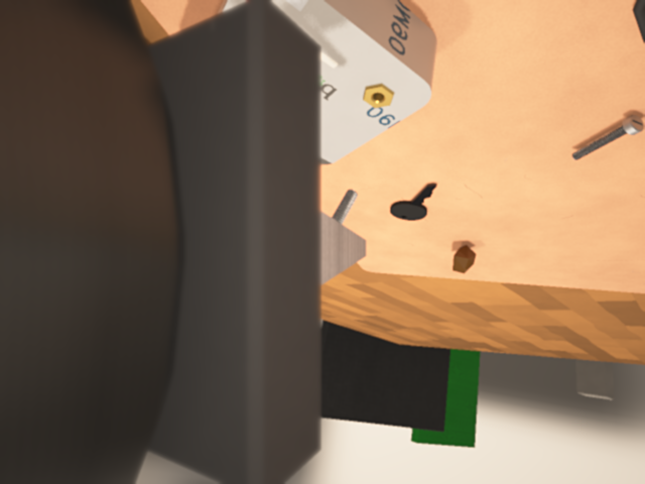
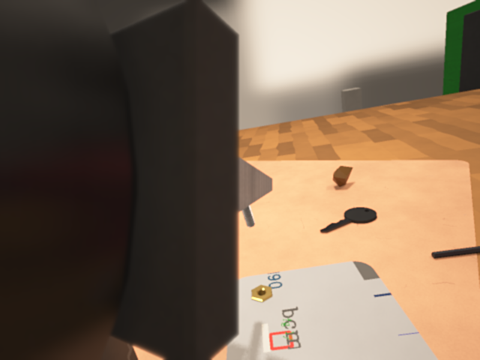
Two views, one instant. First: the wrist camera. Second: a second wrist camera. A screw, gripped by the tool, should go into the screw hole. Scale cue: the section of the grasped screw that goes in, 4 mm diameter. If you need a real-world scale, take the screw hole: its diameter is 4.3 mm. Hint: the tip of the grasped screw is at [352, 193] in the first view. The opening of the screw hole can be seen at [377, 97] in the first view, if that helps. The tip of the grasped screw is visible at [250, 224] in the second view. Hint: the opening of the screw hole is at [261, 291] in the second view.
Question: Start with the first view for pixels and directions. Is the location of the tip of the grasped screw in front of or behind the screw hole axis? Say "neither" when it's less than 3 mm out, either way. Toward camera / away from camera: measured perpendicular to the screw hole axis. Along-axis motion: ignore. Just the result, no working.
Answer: neither
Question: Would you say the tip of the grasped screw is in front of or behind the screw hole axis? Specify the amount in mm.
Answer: 0.1 mm in front
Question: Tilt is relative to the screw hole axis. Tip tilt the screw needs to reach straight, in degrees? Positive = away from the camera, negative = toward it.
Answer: -14.1°
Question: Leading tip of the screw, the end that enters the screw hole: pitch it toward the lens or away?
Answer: Toward the lens
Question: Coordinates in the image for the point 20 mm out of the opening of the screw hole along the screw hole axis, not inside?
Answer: [369, 144]
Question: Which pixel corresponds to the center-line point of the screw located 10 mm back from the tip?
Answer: [340, 214]
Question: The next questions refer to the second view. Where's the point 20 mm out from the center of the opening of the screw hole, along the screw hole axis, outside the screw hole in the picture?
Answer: [254, 258]
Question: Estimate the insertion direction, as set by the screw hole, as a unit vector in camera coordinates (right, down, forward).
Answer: [0.19, 0.93, 0.32]
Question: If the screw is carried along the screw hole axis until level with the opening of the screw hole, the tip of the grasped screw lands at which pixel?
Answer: [264, 294]
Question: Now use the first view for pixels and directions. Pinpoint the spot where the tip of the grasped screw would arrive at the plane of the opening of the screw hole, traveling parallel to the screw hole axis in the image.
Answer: [370, 96]
